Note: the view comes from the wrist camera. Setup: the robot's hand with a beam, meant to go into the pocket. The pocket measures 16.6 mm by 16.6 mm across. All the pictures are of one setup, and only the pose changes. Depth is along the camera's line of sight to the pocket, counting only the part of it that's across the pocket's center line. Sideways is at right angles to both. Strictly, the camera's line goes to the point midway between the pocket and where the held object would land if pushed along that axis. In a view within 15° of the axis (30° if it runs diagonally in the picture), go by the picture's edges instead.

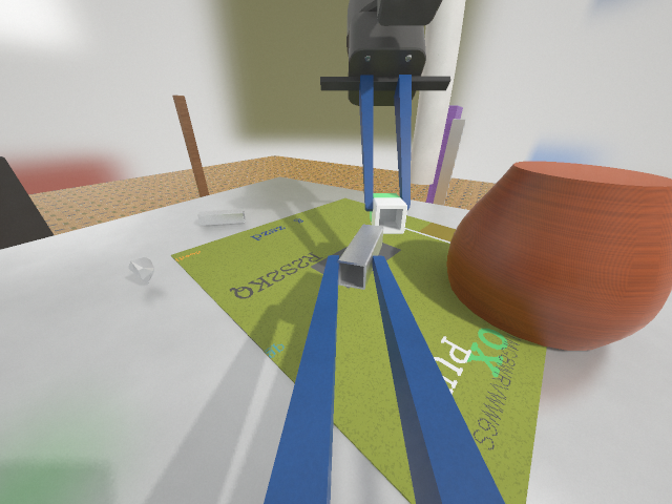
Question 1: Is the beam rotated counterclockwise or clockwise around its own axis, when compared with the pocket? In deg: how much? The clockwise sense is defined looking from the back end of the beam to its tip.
0.0 degrees

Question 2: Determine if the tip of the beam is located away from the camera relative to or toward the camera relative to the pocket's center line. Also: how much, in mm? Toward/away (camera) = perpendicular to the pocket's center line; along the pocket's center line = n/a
0 mm

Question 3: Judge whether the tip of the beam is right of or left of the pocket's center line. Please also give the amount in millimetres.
Left, 16 mm

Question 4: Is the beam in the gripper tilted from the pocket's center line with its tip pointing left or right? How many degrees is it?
Right, 15.9 degrees

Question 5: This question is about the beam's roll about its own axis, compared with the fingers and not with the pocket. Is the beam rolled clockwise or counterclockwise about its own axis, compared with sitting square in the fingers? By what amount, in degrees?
Counterclockwise, 0.1 degrees
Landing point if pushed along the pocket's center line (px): (370, 228)

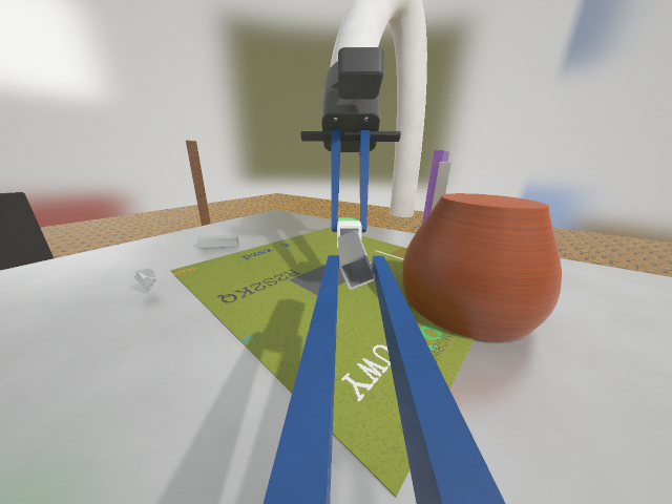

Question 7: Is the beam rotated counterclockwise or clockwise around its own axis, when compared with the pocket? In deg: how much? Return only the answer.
Counterclockwise, 23.2 degrees

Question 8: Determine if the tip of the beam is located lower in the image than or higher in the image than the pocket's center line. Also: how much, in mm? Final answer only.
Higher, 8 mm

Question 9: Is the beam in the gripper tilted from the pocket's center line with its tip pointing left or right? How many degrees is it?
Left, 2.1 degrees

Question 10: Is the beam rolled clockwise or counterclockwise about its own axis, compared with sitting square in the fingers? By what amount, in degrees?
Counterclockwise, 23.2 degrees
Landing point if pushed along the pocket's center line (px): (349, 228)

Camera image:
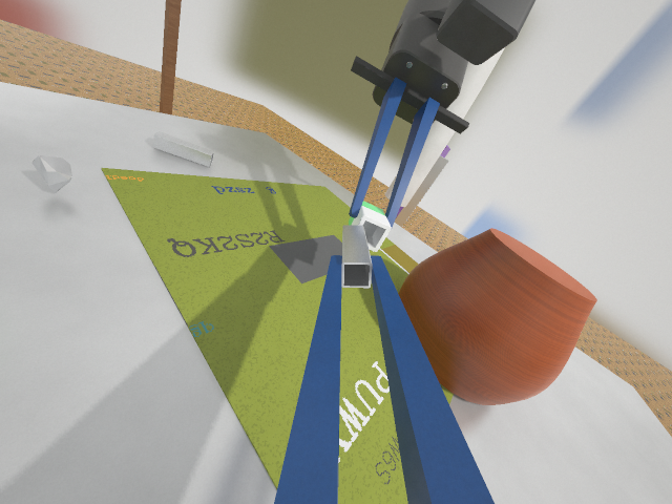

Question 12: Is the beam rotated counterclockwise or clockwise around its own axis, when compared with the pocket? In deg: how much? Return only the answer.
Counterclockwise, 24.6 degrees

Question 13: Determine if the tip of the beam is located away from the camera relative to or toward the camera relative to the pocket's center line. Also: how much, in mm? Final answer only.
Toward, 3 mm

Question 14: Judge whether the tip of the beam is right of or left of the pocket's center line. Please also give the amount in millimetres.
Left, 12 mm

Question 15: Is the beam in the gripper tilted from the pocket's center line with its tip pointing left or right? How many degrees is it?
Right, 0.3 degrees

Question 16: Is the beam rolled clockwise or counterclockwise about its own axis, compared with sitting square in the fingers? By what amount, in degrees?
0.0 degrees
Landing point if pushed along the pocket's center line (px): (352, 234)

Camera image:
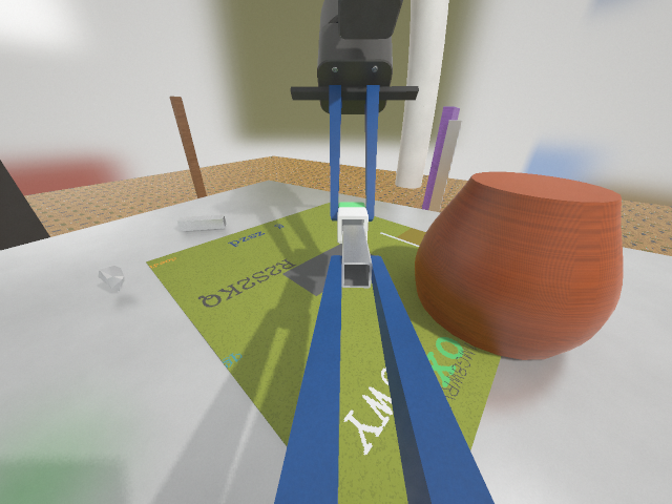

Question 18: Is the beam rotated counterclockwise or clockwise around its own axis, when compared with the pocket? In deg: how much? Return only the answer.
0.0 degrees

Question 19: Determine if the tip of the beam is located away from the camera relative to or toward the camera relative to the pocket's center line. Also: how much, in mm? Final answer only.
0 mm

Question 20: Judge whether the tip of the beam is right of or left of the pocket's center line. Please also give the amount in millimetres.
0 mm

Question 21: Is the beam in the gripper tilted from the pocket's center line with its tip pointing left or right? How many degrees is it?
0.0 degrees

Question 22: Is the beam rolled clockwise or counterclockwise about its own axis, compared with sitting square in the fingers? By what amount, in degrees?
0.0 degrees
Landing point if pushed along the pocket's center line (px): (352, 229)

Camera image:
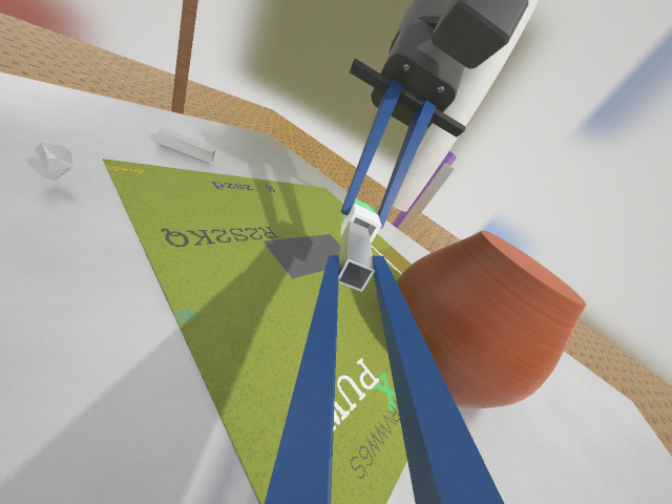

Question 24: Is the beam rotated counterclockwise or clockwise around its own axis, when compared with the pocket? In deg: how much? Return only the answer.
Counterclockwise, 2.4 degrees

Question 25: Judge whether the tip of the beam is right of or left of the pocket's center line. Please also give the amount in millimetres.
Left, 4 mm

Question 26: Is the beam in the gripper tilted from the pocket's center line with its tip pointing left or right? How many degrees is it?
Right, 1.0 degrees

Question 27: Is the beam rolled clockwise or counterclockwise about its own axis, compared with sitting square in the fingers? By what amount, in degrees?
Clockwise, 23.6 degrees
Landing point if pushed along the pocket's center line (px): (354, 231)

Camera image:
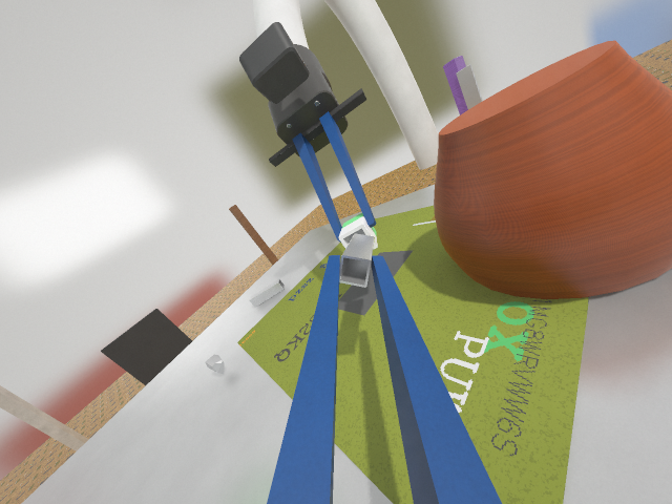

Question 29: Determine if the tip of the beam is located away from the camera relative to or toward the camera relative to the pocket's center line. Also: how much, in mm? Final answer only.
Toward, 3 mm

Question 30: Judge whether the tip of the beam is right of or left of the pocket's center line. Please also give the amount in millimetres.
Right, 4 mm

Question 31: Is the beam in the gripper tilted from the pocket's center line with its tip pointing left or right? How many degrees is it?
Right, 3.8 degrees

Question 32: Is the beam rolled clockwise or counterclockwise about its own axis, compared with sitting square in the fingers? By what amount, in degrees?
Clockwise, 7.2 degrees
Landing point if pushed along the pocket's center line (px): (363, 239)

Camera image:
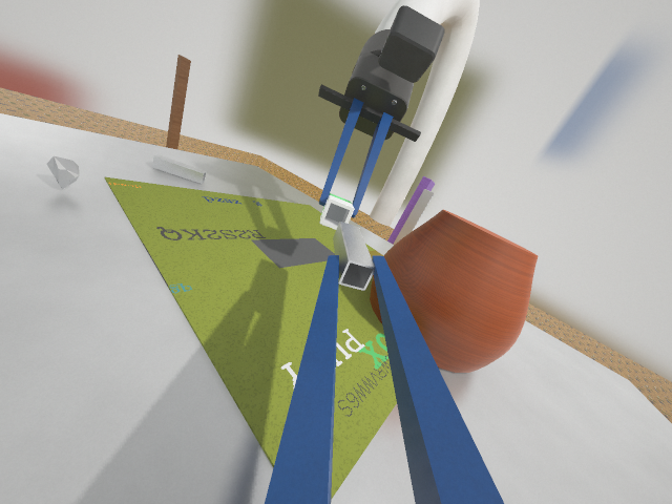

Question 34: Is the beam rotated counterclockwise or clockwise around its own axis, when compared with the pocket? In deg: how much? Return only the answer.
Counterclockwise, 1.7 degrees

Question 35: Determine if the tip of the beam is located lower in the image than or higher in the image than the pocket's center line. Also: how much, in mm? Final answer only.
Lower, 7 mm

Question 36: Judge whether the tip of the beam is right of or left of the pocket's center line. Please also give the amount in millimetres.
Right, 6 mm

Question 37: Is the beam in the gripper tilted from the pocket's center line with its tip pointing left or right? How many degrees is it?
Left, 3.2 degrees

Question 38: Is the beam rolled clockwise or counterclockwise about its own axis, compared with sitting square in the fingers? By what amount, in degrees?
Clockwise, 20.8 degrees
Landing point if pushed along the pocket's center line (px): (343, 223)
